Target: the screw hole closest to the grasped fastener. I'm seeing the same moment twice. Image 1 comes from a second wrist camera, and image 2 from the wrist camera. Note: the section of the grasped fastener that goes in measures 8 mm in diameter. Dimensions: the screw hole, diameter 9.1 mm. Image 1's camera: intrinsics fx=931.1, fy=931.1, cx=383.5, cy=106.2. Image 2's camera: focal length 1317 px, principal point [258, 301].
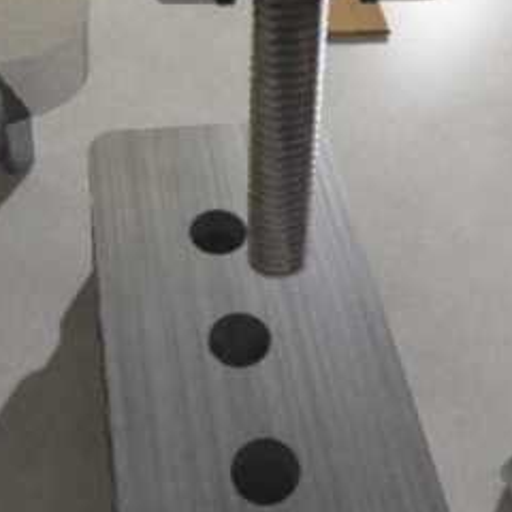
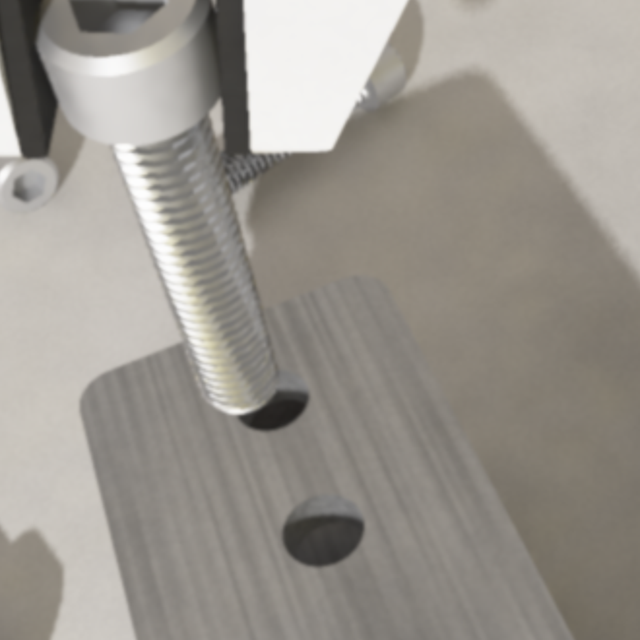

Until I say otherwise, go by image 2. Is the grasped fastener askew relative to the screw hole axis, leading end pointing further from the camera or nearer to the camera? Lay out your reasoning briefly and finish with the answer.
If it were straight, the grasped fastener would be seen about 42° from end-on
It's seen about 33° from end-on
Its upper end leans 42 - 33 = 9° nearer to the camera, so its leading end points further from the camera
Final answer: Further
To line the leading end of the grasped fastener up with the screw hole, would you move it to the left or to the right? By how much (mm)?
Right, 2.2 mm
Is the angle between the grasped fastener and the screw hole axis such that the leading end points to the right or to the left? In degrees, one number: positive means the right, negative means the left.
-3
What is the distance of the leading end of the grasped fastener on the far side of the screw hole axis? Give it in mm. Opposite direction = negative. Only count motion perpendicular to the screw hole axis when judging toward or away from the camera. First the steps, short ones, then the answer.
Image 2: leading end at [240, 380], screw hole at [323, 529]
Image 1: leading end at [277, 258], screw hole at [239, 339]
Let g be the gap along the axis, d the offset away from image 2's camera, and s the offset to the right in image 2
s ≈ -2.2 mm
In image 2 it looks 16.2 mm out along the axis: 0.57 g + 0.82 d + 0.01 s = 16.2
In image 1 it looks 10.3 mm out along the axis: 0.53 g - 0.8 d - 0.26 s = 10.3
Solving: g = 23.5 mm, d = 3.4 mm
Final answer: 3.4
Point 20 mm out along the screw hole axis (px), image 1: [252, 255]
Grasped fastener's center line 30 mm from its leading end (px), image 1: [287, 58]
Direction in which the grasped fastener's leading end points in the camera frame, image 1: [-0.10, 0.81, 0.58]
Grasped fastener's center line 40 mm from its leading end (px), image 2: [148, 94]
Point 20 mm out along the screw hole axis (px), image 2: [279, 419]
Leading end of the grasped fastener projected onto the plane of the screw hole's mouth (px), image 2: [294, 513]
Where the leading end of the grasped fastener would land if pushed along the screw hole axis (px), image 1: [259, 358]
